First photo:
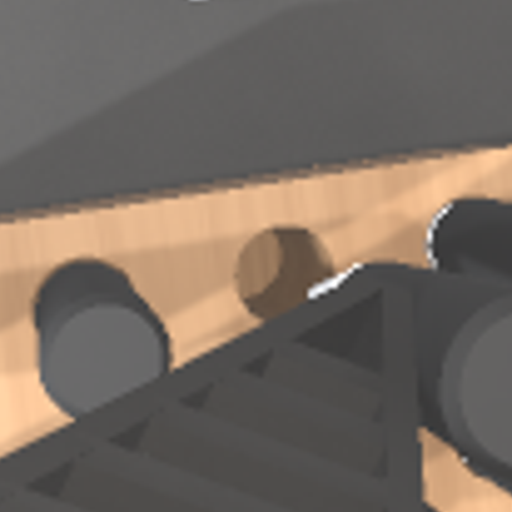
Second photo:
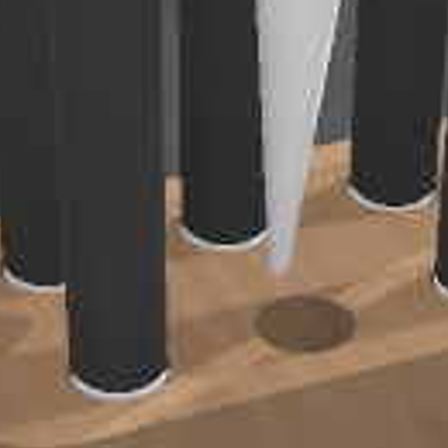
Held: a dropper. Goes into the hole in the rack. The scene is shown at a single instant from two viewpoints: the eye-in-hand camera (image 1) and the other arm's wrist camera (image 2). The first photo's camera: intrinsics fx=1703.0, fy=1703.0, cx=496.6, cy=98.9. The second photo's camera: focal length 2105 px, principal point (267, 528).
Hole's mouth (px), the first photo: (285, 275)
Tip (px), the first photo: (318, 295)
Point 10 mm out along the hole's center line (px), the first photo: (297, 280)
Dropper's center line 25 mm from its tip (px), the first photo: (348, 308)
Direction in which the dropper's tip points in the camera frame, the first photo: [-0.23, 0.06, 0.97]
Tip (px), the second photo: (278, 269)
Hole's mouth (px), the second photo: (304, 323)
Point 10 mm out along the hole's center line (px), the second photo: (307, 253)
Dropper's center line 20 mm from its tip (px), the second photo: (289, 119)
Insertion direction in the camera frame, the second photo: [-0.02, 0.77, 0.64]
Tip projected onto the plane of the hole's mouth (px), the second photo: (277, 318)
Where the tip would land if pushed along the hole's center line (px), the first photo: (308, 291)
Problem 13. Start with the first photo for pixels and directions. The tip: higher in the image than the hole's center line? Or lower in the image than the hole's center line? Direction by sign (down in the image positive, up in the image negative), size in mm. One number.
2.0
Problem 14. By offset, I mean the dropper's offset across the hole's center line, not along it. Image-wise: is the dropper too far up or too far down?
Too far down
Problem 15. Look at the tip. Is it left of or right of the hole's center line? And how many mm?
2.9 mm right
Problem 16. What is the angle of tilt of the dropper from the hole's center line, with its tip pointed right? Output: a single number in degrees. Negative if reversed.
2
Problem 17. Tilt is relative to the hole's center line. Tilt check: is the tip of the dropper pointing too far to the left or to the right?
right
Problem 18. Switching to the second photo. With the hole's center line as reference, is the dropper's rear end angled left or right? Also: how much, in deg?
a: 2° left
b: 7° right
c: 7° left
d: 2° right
d
